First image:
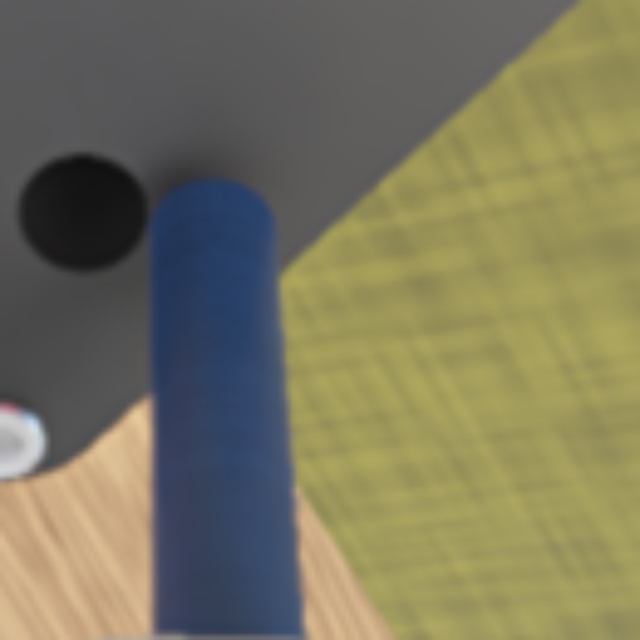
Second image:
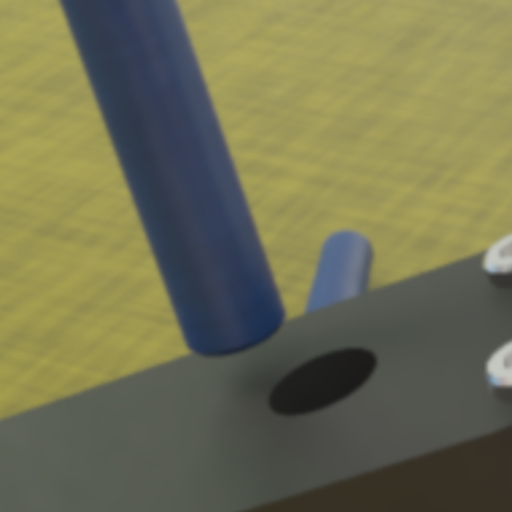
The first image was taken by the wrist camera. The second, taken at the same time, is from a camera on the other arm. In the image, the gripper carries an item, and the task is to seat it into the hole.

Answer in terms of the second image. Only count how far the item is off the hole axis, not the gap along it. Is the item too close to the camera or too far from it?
Too far

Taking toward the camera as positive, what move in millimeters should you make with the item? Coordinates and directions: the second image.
7.7 mm

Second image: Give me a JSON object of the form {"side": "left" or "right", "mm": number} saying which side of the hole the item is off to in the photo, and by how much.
{"side": "left", "mm": 4.3}

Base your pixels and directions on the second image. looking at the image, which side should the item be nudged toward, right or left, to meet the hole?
right

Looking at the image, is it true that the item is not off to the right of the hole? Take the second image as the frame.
Yes

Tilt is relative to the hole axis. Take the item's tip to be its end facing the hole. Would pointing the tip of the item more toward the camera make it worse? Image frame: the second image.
Yes

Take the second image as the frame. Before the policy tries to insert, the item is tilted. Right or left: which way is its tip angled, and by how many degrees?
Left, 6 degrees

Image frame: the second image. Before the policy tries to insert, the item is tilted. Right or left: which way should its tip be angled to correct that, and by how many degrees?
Right, 6 degrees

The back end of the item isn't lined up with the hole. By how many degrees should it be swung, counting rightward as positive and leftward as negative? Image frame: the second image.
-6°
